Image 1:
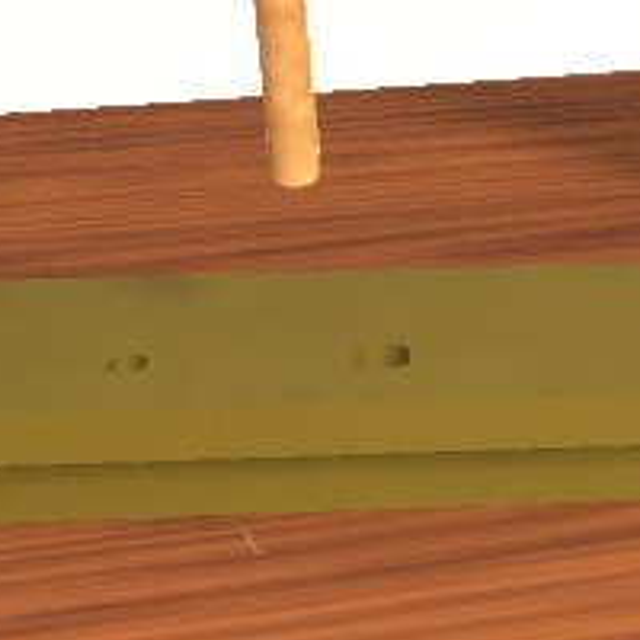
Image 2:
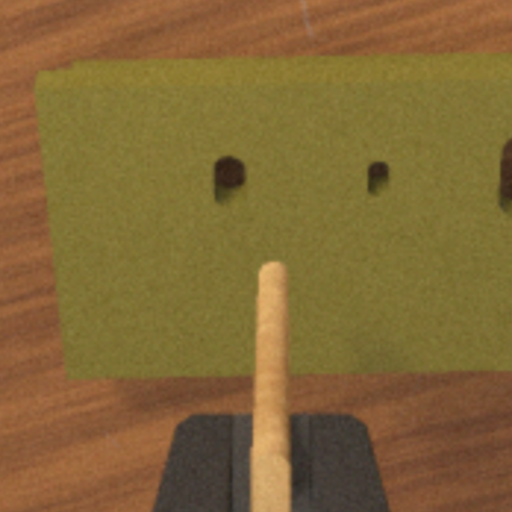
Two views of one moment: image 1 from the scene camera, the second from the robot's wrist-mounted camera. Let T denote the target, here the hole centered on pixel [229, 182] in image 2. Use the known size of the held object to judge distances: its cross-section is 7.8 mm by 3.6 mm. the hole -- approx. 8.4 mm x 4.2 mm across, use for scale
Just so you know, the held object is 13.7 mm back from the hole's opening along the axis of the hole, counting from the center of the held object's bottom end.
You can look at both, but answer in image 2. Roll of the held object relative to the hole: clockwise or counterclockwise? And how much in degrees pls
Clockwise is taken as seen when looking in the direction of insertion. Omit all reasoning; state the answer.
Clockwise, 1°
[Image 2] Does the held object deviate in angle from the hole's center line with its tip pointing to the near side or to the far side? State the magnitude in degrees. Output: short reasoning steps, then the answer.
If it were straight, the held object would be seen about 45° from end-on
It's seen about 28° from end-on
Its rear end leans 45 - 28 = 17° to the near side, so its tip points to the far side
Answer: Far side, 17°
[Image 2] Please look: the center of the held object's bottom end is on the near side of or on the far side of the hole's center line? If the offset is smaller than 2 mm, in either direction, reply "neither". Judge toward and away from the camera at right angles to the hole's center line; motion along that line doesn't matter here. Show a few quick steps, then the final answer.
Image 2: tip at [273, 292], hole at [229, 182]
Image 1: tip at [294, 163], hole at [382, 356]
Let g be the gap along the axis, d the offset away from image 2's camera, and s the offset to the right in image 2
s ≈ 5.8 mm
In image 2 it looks 12.5 mm out along the axis: 0.65 g + 0.76 d - 0.02 s = 12.5
In image 1 it looks 14.5 mm out along the axis: 0.98 g + 0.21 d + 0.01 s = 14.5
Solving: g = 13.7 mm, d = 4.9 mm
Answer: Far side
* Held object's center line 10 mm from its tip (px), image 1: [283, 37]
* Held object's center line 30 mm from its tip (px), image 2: [271, 446]
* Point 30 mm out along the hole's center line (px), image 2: [220, 371]
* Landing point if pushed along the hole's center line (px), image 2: [274, 213]
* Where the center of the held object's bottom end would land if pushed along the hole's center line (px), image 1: [309, 344]
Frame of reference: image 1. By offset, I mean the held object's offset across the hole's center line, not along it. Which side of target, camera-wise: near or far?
Far.
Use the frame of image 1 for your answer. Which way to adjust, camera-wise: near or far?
Near.
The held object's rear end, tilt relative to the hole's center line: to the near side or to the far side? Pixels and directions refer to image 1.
Near side
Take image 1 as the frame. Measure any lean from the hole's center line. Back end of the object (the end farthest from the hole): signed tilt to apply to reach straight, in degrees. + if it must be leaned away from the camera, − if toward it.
17°
